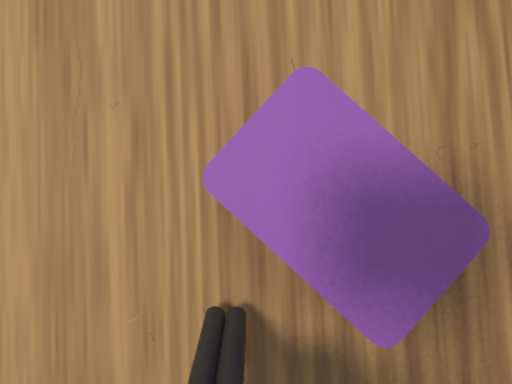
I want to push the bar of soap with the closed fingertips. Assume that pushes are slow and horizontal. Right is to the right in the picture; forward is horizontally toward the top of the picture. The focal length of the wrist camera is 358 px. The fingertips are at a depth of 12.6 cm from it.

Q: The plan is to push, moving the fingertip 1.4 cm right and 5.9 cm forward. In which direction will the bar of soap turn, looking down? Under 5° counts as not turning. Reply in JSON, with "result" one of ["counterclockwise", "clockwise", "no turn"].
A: {"result": "clockwise"}

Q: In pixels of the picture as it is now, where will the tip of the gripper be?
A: (265, 155)

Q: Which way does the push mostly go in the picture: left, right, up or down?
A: up

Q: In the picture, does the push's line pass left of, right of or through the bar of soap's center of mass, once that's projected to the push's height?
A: Left of it
